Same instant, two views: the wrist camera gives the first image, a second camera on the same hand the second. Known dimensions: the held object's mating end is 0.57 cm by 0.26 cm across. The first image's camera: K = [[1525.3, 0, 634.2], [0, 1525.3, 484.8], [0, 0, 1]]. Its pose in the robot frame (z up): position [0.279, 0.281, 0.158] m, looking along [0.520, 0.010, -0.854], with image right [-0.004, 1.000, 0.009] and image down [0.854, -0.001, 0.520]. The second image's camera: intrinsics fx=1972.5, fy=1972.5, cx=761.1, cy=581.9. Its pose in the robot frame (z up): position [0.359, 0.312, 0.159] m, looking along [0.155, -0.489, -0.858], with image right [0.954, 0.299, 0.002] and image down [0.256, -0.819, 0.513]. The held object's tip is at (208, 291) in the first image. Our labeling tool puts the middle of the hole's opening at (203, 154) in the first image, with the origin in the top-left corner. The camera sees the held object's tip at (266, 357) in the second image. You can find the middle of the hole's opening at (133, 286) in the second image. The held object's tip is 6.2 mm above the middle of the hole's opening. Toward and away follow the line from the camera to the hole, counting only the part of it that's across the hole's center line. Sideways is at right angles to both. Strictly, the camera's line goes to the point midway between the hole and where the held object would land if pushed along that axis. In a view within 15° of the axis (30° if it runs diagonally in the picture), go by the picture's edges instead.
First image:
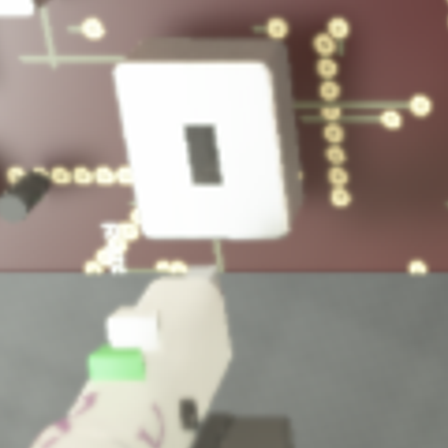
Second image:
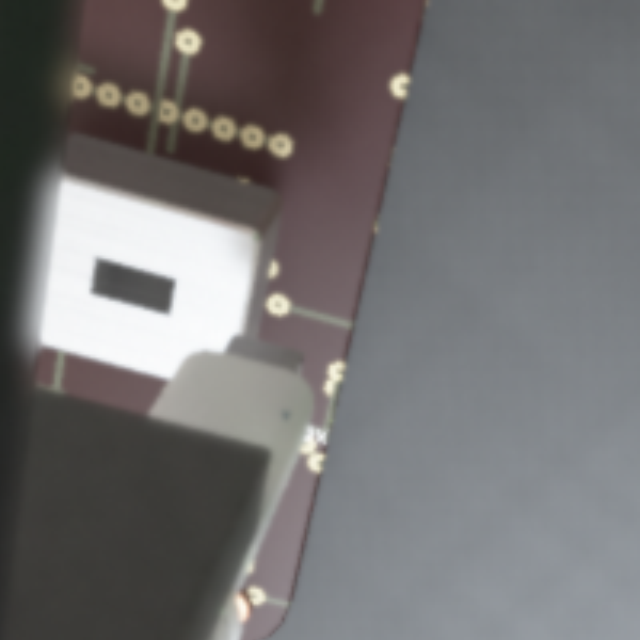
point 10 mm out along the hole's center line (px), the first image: (178, 190)
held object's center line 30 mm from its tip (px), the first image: (127, 439)
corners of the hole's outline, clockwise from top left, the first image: (180, 122), (215, 122), (224, 185), (190, 185)
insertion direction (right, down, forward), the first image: [-0.01, -0.52, 0.85]
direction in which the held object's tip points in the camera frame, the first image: [-0.01, -0.52, 0.85]
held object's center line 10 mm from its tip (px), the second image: (237, 413)
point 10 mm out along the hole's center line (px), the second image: (97, 337)
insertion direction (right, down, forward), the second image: [0.00, -0.51, 0.86]
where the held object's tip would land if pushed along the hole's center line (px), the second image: (283, 325)
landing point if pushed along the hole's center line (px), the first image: (222, 266)
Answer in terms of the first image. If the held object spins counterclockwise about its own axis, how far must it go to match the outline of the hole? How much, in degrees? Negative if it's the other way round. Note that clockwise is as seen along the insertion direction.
0
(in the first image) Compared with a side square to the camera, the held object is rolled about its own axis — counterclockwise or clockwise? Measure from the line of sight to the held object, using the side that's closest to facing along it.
counterclockwise
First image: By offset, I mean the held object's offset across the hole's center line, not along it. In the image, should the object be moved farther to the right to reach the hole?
No
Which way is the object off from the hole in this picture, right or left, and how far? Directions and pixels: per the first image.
Right, 7 mm
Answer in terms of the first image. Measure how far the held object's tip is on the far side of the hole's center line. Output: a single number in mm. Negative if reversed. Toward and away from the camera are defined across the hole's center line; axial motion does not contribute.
10
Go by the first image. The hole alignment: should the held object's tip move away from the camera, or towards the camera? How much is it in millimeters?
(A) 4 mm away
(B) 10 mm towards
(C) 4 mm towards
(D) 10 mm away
B
